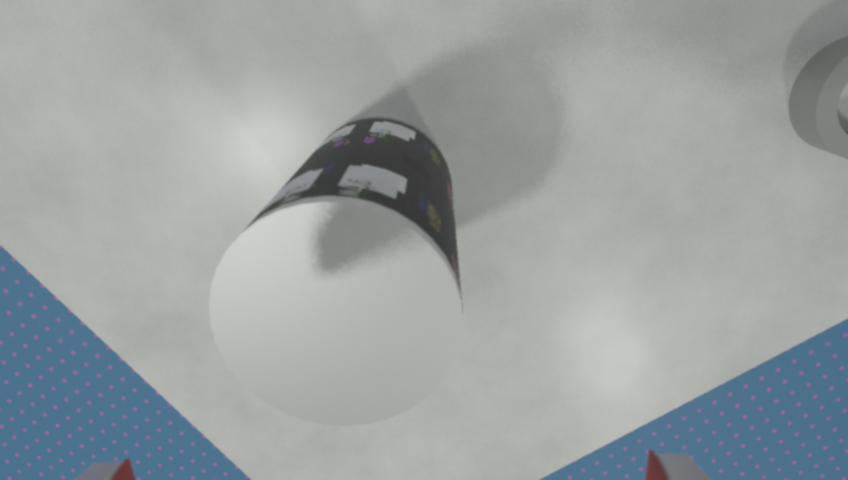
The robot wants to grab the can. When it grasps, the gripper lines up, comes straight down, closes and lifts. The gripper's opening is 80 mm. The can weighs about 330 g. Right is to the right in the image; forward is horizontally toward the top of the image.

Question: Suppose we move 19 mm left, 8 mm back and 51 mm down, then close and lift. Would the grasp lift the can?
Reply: No

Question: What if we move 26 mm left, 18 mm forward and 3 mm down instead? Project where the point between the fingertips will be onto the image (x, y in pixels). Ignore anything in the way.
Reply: [218, 370]

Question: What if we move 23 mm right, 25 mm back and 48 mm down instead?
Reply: [498, 413]
